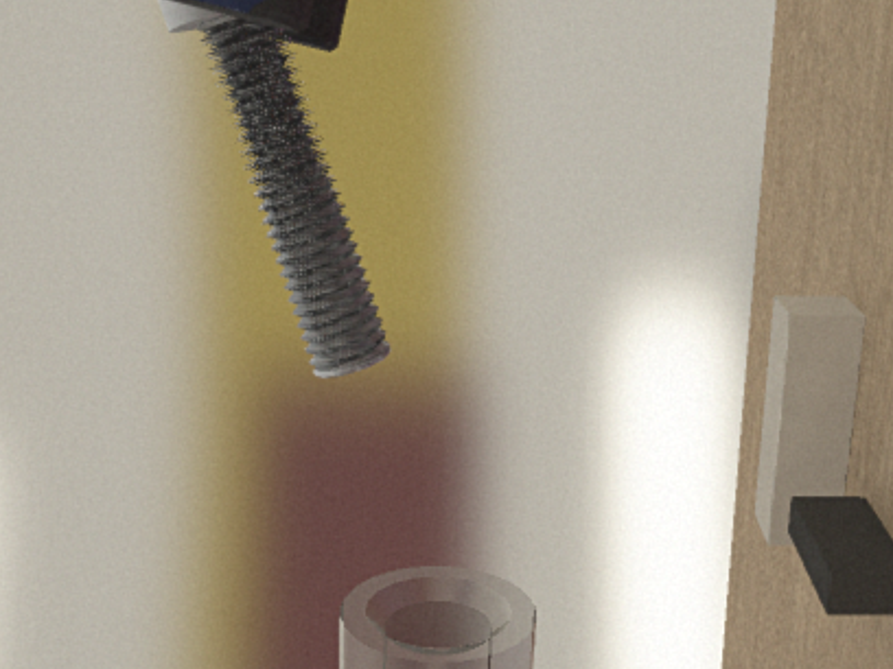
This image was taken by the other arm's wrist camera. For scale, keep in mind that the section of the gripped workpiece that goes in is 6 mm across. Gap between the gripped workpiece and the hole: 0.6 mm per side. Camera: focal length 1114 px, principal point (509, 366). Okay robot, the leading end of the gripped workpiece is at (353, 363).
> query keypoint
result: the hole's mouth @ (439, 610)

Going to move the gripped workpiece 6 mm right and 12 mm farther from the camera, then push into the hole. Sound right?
No. That move goes the wrong way. Swing the gripped workpiece's tail end 18° right, pivoting on its tip. Move the gripped workpiece 6 mm right and 12 mm closer to the camera. Then push it straight in.
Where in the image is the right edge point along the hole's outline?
(492, 610)
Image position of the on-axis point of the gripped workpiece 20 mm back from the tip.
(263, 90)
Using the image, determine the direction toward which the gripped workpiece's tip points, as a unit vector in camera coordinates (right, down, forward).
[0.27, 0.92, 0.27]
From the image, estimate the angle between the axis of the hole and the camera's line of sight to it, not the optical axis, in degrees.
62°
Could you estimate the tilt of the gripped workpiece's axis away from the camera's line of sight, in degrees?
77°
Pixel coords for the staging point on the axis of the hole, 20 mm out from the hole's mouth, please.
(449, 316)
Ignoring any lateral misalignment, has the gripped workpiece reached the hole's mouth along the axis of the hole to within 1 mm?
no
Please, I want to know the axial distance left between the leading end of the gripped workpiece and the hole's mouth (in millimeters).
13 mm
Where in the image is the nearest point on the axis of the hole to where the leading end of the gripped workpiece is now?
(445, 417)
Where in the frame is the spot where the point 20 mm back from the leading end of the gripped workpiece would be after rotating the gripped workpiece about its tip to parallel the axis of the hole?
(356, 79)
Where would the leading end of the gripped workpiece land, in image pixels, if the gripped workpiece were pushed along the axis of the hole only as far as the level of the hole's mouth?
(351, 533)
